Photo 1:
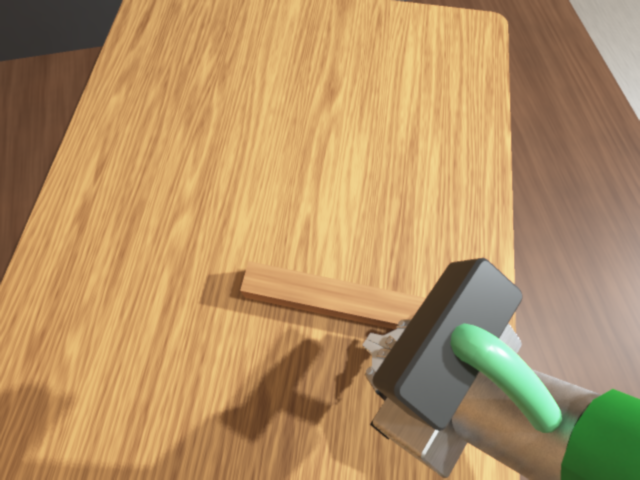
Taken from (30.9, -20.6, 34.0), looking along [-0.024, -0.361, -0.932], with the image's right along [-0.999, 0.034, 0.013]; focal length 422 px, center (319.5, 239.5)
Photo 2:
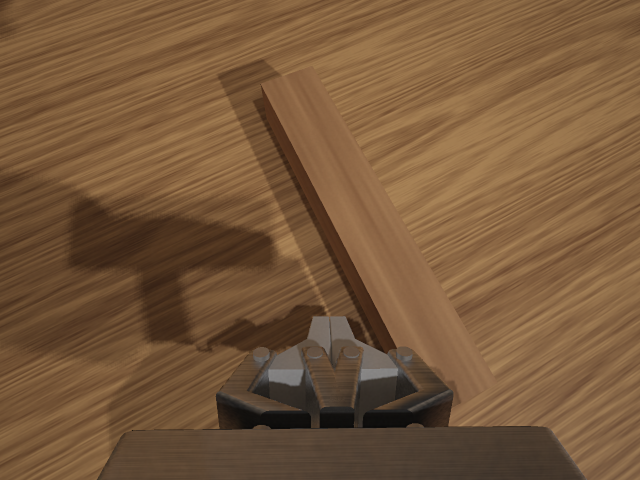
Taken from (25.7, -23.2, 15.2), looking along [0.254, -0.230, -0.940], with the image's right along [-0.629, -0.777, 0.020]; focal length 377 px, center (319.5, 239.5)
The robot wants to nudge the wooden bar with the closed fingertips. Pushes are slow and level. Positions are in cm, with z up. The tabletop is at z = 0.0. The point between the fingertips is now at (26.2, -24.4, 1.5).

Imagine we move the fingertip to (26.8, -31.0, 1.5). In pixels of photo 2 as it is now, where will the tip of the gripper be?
(447, 222)

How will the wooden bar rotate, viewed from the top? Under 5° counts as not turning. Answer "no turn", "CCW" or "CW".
CCW

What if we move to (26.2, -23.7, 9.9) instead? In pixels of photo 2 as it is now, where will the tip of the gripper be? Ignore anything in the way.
(316, 324)
